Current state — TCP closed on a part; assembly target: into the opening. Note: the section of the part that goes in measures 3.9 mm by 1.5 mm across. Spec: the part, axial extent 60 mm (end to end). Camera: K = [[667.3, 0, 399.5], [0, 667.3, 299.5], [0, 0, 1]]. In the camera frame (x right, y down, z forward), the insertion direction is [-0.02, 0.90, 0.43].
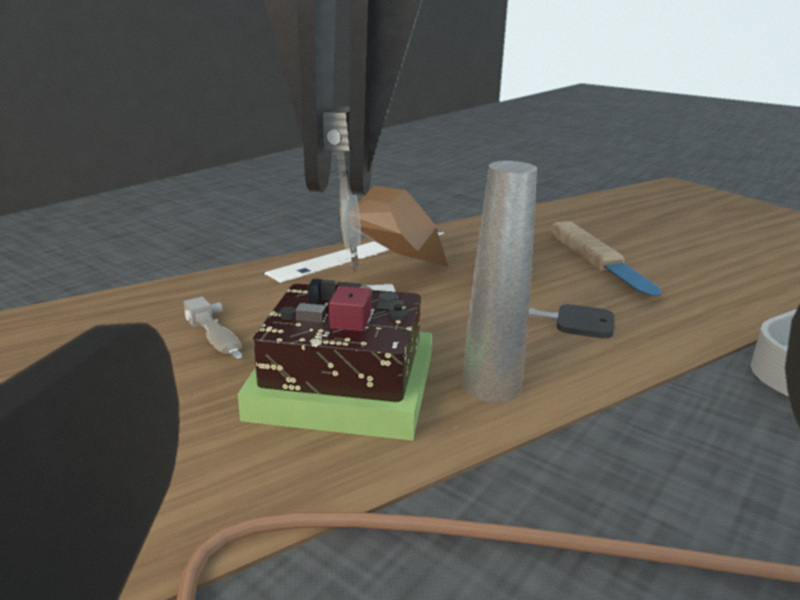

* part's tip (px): [355, 270]
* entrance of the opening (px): [350, 295]
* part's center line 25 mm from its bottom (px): [349, 207]
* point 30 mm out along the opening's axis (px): [350, 220]
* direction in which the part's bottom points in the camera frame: [0.06, 0.88, 0.47]
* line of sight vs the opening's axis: 65°
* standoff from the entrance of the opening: 11 mm
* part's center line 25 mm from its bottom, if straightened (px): [355, 206]
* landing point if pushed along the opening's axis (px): [355, 296]

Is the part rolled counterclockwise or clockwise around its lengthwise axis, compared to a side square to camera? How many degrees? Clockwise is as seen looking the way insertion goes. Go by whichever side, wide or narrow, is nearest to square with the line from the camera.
Hard to tell from this view: somewhere between 60° clockwise and 15° clockwise. A closer look or another angle would help.

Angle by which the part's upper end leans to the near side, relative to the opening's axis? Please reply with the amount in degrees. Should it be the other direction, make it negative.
2

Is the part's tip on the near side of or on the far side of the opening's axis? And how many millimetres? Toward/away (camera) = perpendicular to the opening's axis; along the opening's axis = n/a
near side, 1 mm

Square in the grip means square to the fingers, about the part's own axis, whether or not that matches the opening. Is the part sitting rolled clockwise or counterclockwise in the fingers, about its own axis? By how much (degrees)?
Unclear from this view: probably between 52° clockwise and 7° clockwise. I'd look again from closer, or from another side.

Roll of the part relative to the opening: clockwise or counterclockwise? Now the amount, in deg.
Can't tell exactly from this view: probably between 42° clockwise and 2° counterclockwise. A closer look or another angle would help.

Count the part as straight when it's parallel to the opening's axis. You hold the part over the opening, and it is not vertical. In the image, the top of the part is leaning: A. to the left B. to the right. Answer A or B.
A
